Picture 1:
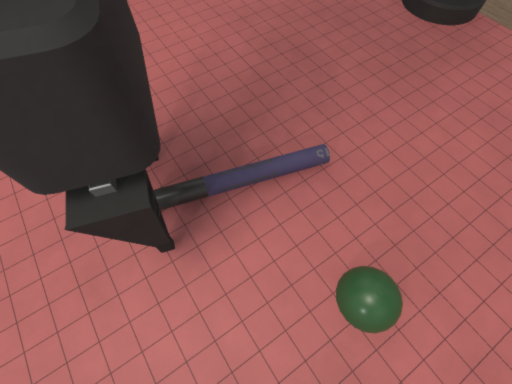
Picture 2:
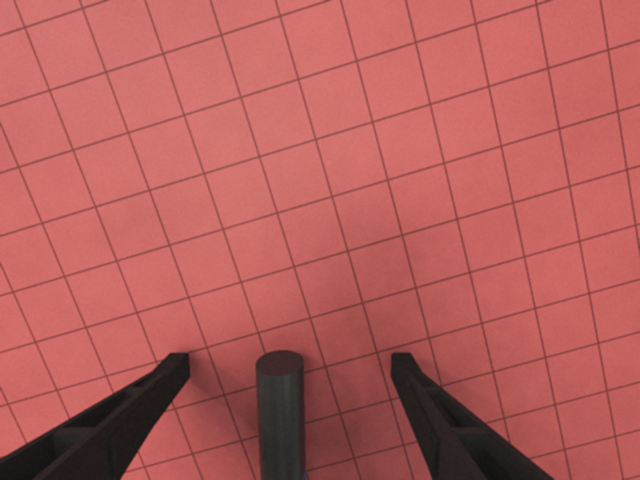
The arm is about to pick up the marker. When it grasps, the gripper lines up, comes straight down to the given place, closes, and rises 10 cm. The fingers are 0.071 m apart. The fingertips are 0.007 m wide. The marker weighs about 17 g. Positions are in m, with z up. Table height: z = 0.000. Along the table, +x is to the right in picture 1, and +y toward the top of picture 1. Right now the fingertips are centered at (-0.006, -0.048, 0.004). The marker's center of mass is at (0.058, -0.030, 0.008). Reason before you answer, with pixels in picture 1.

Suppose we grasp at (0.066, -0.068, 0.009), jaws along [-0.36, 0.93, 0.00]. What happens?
Open fingertips: (237, 180) and (272, 267)
Their height above the table: 0.009 m
Way in: a finger hits the marker at (229, 174).
Answer: A finger hits the marker on the way in.
